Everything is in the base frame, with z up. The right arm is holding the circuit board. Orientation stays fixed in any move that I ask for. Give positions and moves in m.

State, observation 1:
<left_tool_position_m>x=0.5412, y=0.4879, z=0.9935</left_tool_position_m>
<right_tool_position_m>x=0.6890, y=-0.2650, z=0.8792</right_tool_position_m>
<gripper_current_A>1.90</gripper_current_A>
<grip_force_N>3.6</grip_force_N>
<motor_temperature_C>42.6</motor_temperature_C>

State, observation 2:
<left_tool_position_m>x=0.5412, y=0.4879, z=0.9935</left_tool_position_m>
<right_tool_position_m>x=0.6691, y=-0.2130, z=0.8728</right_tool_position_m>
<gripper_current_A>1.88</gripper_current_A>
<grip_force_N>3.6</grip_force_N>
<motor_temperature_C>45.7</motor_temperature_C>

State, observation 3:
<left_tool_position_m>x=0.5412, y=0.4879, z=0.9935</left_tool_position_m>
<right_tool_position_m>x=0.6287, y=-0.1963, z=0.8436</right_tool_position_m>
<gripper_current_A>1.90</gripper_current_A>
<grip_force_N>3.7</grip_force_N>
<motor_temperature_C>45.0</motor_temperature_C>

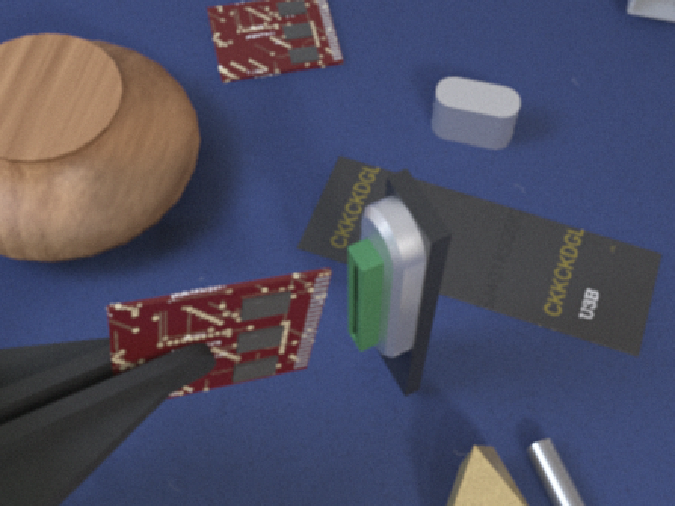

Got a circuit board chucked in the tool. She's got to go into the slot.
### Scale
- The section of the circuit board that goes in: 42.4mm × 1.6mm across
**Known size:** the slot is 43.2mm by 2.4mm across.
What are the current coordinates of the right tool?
x=0.6287, y=-0.1963, z=0.8436
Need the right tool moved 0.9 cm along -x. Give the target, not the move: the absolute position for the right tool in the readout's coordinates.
x=0.6197, y=-0.1963, z=0.8436
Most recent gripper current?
1.90 A
